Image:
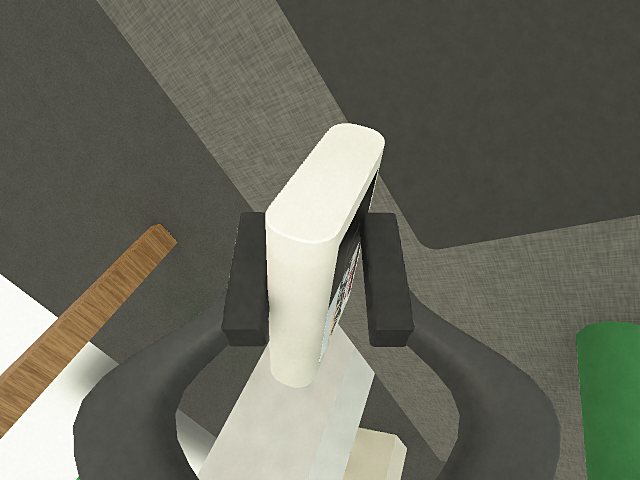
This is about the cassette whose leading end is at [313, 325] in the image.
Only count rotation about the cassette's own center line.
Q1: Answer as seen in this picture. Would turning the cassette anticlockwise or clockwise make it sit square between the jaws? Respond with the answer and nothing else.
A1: anticlockwise

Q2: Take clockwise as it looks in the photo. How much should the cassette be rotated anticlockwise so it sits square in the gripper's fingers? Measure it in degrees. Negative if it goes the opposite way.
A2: 22

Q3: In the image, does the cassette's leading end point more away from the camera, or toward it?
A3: away
